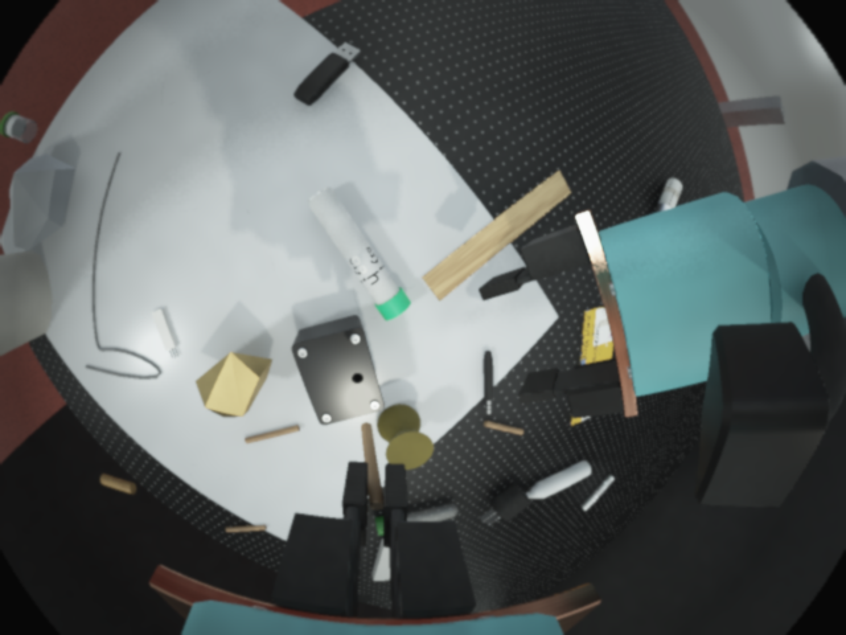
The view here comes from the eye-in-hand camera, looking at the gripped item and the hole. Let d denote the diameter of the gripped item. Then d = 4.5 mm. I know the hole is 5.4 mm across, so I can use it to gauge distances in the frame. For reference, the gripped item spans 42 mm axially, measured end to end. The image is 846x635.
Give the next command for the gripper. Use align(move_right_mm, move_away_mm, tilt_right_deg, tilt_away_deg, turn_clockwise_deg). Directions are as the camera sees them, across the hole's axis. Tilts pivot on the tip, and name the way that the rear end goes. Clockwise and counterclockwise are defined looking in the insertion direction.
align(0.4, -1.3, 3, -1, 0)
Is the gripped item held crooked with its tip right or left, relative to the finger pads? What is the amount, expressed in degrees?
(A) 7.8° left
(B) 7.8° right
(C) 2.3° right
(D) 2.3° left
A
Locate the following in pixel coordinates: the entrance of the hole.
(357, 378)
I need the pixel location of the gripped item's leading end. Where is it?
(366, 426)
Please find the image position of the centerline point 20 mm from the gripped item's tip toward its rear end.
(370, 458)
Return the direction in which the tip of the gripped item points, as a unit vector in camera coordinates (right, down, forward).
[-0.23, -0.27, 0.94]
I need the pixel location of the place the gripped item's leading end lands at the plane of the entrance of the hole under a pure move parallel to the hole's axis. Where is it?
(357, 380)
